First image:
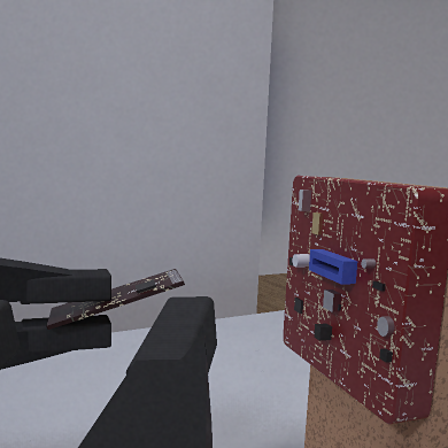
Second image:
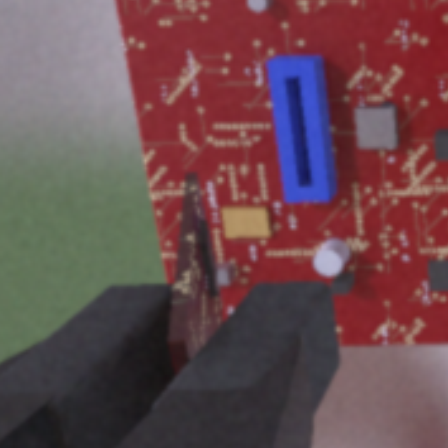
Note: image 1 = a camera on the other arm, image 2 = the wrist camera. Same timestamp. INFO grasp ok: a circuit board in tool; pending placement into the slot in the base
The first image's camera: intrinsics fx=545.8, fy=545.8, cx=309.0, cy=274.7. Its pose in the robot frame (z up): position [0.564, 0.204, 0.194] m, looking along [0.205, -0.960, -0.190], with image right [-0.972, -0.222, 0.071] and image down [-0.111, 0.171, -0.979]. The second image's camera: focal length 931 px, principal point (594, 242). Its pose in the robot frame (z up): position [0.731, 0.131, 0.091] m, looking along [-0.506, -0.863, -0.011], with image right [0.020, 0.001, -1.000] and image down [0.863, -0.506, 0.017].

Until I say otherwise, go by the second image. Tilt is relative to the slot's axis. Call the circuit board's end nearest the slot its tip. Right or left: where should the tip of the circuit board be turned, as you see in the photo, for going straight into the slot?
right
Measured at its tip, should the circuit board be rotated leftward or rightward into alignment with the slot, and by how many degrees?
Rightward, 18.8°
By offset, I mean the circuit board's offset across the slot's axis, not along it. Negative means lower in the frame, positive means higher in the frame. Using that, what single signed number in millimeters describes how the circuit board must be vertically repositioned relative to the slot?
+1.6 mm
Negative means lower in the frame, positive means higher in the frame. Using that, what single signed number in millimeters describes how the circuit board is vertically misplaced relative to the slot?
-1.6 mm
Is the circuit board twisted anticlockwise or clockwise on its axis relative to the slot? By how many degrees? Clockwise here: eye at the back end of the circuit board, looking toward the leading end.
0.0 deg
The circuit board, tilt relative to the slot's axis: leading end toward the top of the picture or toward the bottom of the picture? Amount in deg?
5.4 deg up
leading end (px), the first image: (180, 276)
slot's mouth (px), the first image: (325, 266)
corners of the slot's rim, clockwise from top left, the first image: (312, 257), (338, 267), (338, 275), (312, 264)
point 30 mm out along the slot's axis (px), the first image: (262, 267)
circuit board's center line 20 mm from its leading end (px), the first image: (129, 292)
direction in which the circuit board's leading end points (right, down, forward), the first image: [0.91, -0.31, 0.28]
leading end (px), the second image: (205, 241)
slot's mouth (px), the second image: (298, 133)
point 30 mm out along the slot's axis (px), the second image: (253, 171)
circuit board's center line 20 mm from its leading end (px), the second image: (202, 303)
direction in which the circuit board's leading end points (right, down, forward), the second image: [-0.34, -0.41, 0.85]
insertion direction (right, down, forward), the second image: [-0.02, -0.35, 0.94]
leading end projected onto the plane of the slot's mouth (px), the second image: (315, 140)
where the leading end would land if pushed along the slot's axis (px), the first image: (322, 272)
